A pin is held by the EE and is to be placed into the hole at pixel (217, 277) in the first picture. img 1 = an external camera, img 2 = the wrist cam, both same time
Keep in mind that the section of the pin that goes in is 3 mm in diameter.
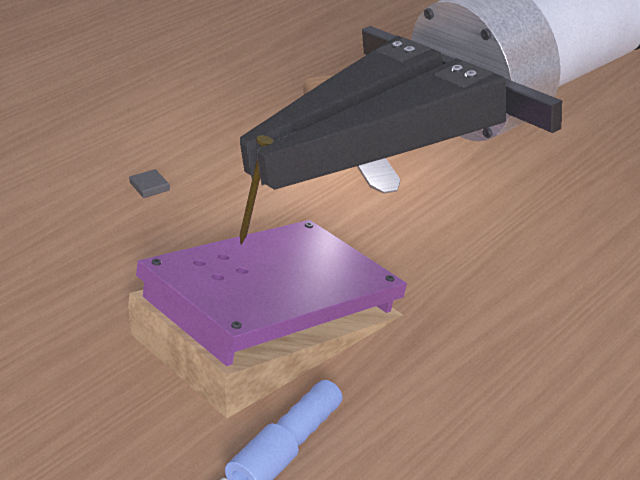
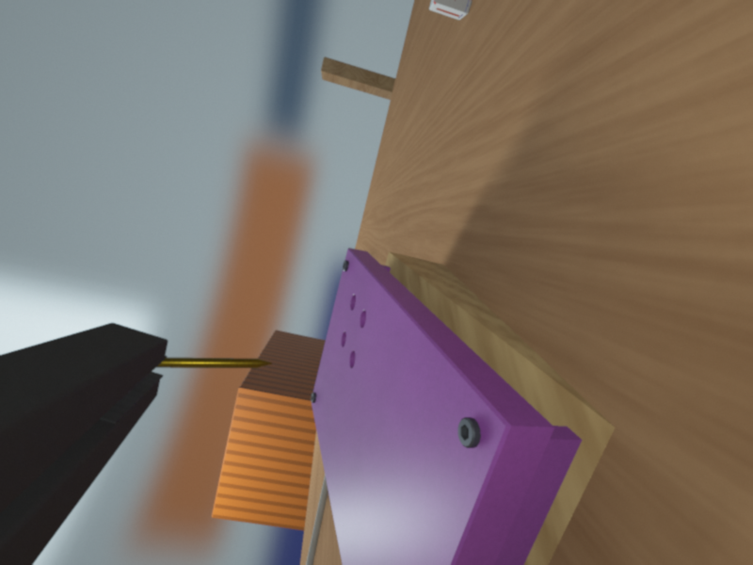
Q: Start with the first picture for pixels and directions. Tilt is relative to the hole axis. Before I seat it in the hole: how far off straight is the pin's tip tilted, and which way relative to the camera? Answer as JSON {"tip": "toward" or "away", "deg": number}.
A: {"tip": "away", "deg": 4}
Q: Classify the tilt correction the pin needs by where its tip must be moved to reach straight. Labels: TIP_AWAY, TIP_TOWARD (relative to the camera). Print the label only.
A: TIP_TOWARD
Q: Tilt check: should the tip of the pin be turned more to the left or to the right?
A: right
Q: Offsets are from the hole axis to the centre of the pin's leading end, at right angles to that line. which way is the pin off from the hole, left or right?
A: right
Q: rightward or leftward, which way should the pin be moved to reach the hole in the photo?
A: leftward
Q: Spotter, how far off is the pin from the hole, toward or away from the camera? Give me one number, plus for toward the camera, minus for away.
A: +8.4 mm
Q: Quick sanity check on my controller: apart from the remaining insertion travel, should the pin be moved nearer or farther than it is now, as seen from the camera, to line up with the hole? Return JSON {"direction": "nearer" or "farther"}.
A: {"direction": "farther"}
